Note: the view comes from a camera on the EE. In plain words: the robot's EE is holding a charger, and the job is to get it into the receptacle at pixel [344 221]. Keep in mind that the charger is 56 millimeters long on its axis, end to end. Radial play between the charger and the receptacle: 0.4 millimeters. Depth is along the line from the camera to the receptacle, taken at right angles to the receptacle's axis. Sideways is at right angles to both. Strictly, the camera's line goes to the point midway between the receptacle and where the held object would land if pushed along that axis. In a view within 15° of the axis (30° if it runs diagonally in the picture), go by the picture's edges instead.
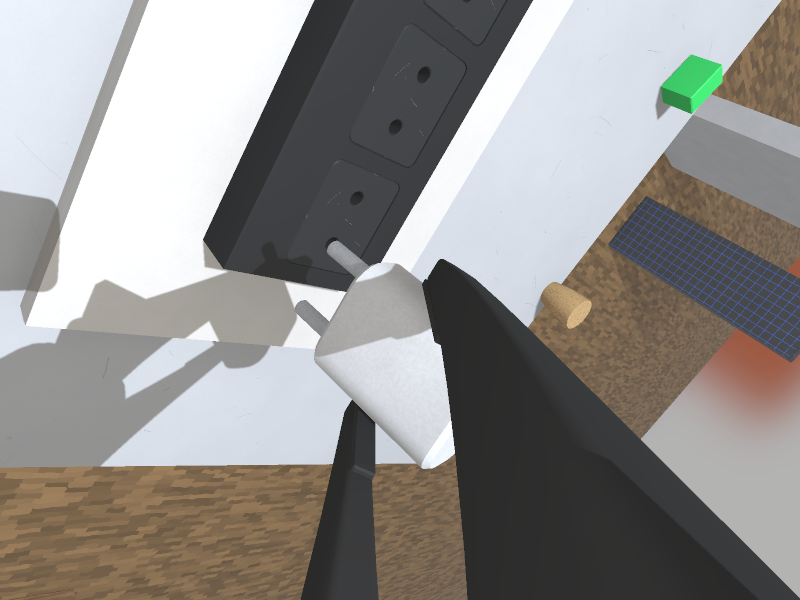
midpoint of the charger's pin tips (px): (315, 276)
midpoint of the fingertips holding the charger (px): (397, 340)
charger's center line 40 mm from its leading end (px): (423, 372)
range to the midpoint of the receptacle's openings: 20.2 cm
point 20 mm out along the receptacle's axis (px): (374, 250)
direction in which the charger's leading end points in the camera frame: [-0.70, -0.57, 0.42]
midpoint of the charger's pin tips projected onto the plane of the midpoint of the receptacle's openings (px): (253, 205)
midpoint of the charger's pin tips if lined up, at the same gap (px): (411, 284)

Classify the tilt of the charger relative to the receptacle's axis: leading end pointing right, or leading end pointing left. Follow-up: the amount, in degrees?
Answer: left, 5°

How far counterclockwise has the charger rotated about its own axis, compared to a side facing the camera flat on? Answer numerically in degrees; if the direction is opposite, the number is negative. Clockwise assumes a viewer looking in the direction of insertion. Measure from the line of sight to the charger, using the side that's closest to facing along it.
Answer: 24

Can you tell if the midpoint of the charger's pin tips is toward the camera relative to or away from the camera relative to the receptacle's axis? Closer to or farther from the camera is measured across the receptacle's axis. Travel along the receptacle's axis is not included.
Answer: toward

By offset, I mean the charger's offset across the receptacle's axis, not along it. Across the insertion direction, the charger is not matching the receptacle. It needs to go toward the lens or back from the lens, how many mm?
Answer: Back from the lens, 32 mm.

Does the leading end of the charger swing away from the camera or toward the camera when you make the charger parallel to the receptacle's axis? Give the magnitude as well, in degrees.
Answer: away, 13°

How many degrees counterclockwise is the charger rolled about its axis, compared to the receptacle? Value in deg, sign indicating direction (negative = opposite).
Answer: 0
